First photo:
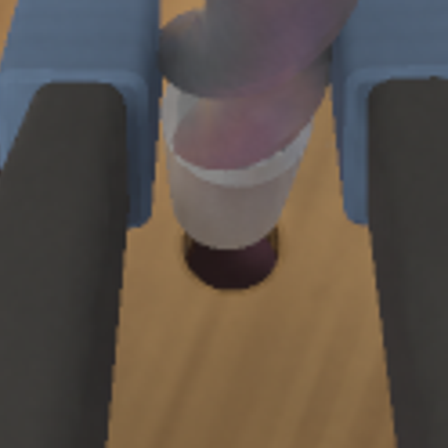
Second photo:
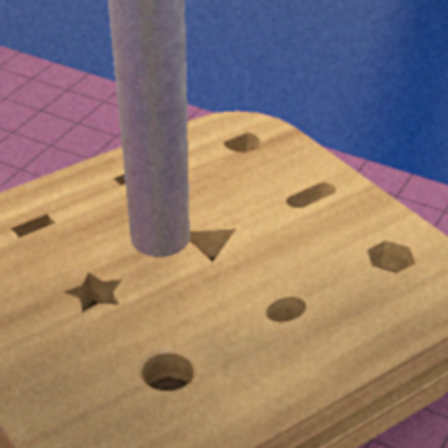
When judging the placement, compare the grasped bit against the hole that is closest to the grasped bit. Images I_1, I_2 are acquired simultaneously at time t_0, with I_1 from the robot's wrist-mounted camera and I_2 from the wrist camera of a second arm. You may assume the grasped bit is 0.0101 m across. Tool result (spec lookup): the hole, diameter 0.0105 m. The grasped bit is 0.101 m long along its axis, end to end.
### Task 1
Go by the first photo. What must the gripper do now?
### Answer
Tilt the grasped bit's top 2° toward the top of the picture, pivoting on its bottom. Then push it straight in.
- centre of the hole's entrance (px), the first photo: [231, 244]
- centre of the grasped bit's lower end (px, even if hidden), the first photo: [227, 196]
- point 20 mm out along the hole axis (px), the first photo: [229, 216]
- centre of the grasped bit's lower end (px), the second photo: [160, 241]
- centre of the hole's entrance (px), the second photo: [167, 369]
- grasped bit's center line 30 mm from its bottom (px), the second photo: [151, 78]
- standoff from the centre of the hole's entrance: 31.5 mm
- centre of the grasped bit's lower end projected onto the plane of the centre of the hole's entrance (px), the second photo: [167, 369]
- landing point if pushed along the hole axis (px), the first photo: [231, 243]

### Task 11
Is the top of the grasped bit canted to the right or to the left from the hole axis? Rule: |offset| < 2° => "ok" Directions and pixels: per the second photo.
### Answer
ok
